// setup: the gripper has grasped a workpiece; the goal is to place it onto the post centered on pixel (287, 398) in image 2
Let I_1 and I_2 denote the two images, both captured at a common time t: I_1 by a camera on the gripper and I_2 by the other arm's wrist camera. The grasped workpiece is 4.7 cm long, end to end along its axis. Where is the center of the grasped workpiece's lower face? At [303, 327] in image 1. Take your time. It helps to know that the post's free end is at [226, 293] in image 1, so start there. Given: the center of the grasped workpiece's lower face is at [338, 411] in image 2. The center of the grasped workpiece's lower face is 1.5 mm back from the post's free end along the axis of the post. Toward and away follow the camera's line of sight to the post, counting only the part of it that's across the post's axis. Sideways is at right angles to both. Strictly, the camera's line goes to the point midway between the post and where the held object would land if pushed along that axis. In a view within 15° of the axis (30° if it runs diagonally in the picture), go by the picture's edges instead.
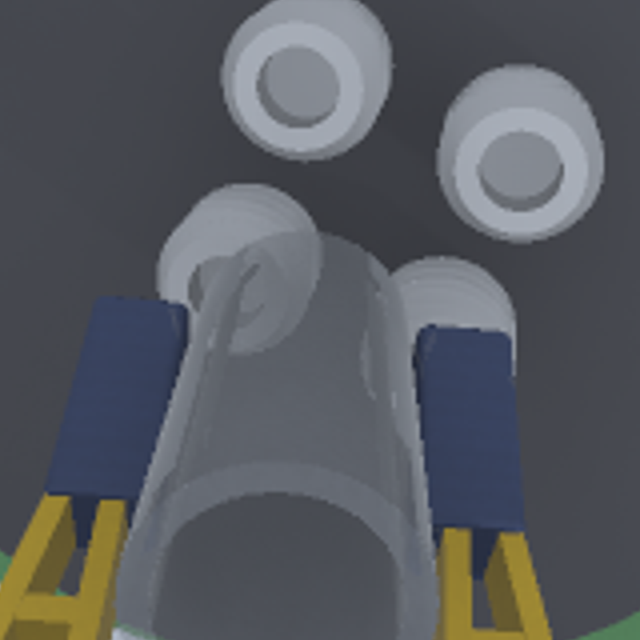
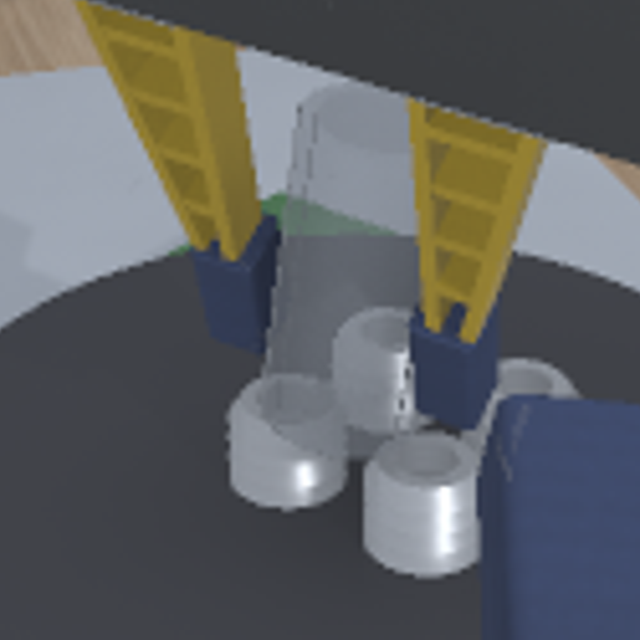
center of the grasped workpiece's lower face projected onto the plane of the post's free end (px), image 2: [338, 420]
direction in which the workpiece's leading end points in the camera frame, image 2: [-0.11, 0.88, 0.45]
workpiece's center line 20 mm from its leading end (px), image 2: [356, 294]
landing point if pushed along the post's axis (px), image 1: [305, 322]
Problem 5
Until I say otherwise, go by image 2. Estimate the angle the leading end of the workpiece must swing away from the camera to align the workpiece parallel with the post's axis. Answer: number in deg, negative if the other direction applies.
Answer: -3
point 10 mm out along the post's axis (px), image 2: [287, 339]
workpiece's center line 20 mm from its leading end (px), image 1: [295, 416]
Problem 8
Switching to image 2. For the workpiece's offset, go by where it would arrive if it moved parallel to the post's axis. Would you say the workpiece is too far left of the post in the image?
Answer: No
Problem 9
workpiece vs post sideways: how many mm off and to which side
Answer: 7.4 mm, right
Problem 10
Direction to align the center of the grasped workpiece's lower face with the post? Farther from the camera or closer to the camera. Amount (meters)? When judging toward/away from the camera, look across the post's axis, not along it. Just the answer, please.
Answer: 0.0057 m farther
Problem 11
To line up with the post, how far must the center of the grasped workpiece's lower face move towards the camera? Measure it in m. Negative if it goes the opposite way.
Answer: -0.0057
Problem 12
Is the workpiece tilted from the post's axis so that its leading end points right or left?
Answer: left
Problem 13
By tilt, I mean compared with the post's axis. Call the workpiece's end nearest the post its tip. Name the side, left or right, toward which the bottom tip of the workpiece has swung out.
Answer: left
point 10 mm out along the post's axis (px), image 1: [204, 329]
